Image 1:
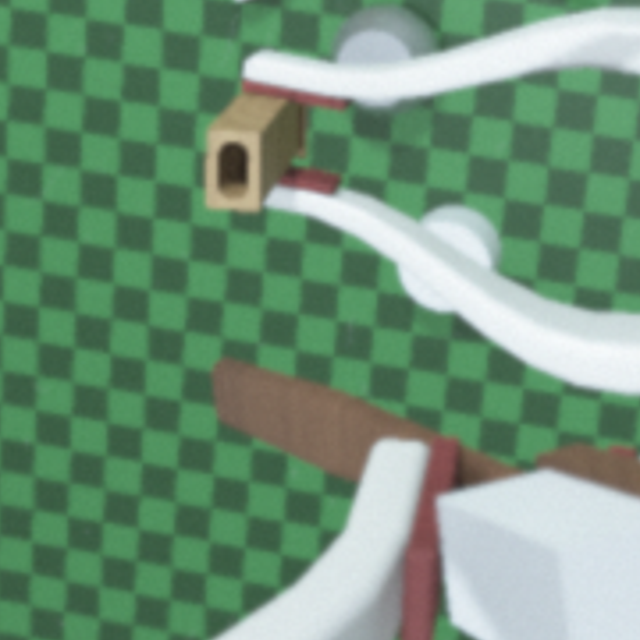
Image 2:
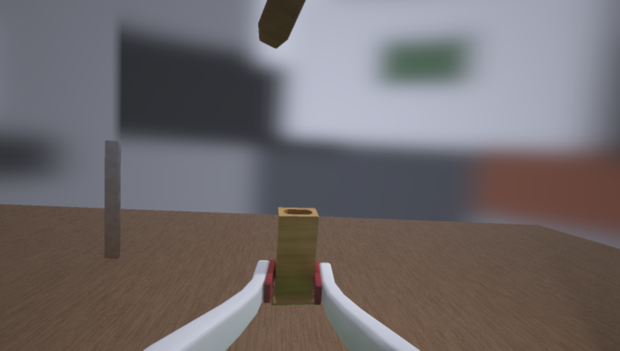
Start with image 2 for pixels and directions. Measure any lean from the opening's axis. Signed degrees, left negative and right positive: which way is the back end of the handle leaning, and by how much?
+22.7°

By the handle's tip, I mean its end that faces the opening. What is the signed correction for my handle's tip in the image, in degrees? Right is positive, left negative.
22.7°

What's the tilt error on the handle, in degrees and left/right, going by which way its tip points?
22.7° left

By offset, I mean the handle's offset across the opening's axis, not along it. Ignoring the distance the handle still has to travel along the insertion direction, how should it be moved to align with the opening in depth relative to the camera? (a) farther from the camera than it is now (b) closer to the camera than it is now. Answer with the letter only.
a

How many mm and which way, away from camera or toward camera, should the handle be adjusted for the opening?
14 mm away from the camera.

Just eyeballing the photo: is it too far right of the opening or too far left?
It's too far left.

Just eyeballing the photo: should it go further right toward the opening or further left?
It should go further right.

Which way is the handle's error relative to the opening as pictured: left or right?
Left

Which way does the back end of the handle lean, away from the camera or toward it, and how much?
Toward the camera, 26.5 degrees.

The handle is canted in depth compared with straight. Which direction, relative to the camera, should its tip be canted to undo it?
Toward the camera

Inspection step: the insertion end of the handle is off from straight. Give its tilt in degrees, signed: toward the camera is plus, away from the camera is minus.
-26.5°
